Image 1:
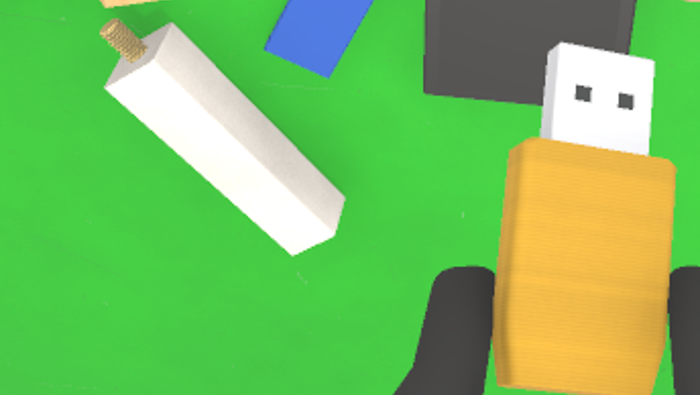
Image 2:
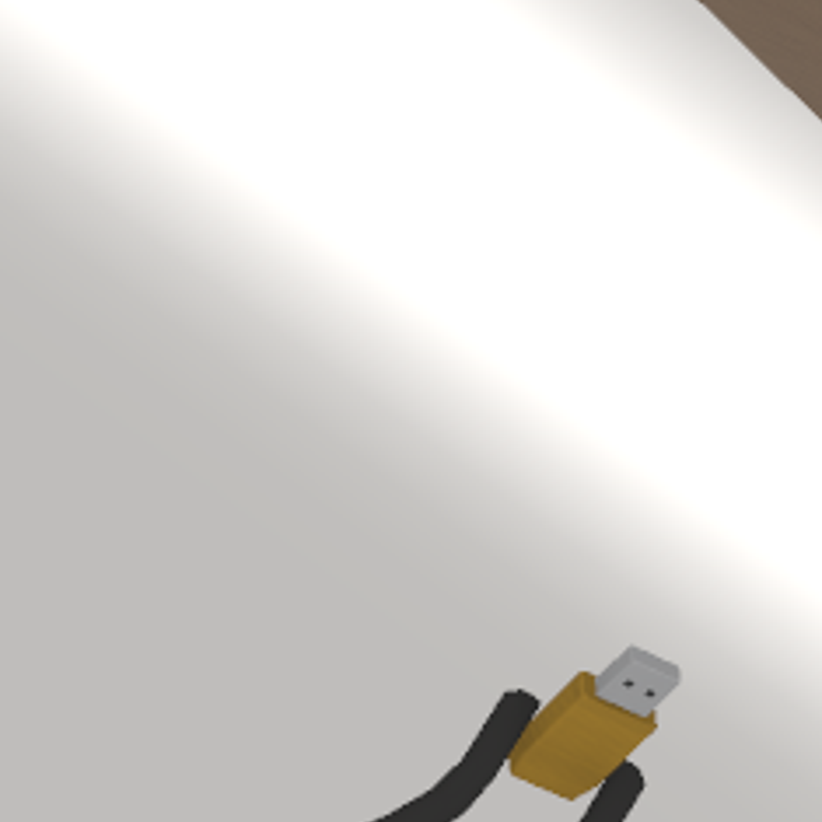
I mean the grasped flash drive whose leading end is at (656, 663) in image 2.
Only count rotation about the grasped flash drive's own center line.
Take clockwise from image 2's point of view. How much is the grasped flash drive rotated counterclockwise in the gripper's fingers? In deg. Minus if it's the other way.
21.5
